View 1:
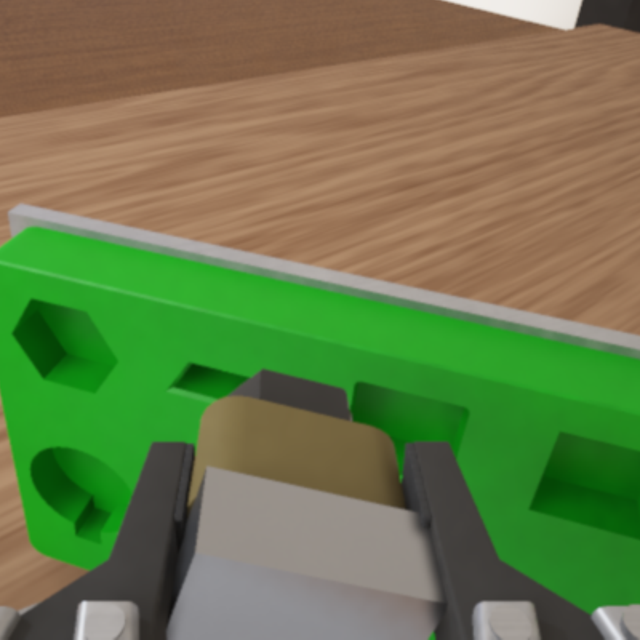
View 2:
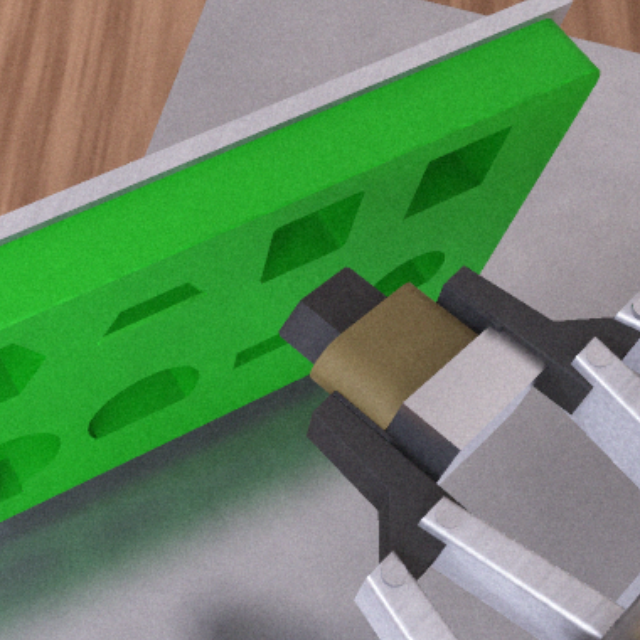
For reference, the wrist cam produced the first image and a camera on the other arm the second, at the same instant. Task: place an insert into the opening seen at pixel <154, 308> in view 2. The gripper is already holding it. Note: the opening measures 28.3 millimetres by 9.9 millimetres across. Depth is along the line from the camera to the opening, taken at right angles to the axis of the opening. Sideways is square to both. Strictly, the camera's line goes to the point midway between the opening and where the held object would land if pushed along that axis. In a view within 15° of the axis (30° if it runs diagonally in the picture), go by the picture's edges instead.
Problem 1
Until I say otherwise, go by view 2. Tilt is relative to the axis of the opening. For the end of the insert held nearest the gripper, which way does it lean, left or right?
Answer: right
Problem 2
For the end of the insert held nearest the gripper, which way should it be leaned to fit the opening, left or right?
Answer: left
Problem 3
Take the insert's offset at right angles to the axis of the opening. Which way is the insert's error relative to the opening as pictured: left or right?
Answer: Right
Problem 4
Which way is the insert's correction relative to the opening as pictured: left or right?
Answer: Left
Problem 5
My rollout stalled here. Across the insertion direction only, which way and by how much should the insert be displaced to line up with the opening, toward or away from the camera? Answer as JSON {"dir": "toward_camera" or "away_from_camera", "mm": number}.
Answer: {"dir": "away_from_camera", "mm": 18.7}
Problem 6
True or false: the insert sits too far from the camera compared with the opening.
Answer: False
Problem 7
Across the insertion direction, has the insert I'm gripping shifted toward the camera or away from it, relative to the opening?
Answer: It has shifted toward the camera.
